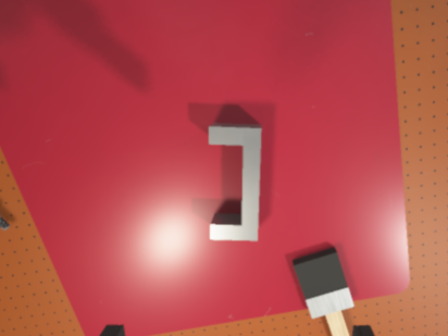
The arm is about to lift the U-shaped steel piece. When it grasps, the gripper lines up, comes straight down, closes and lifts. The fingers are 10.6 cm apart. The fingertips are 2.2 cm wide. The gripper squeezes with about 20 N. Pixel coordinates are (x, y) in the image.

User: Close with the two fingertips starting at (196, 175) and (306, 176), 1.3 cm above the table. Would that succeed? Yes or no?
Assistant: Yes
